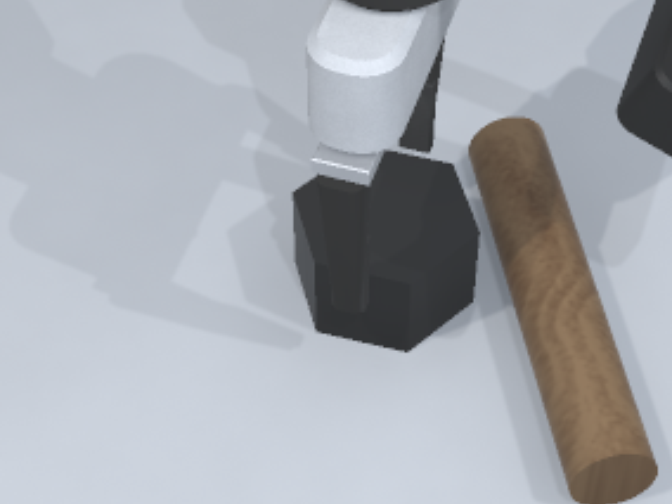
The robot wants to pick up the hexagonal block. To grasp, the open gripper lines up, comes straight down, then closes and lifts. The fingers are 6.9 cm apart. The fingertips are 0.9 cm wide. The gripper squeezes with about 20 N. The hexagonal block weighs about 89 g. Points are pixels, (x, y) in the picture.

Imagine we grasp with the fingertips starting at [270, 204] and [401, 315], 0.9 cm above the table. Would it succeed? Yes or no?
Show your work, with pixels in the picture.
Way in: a finger hits the hexagonal block at [402, 279].
Answer: No
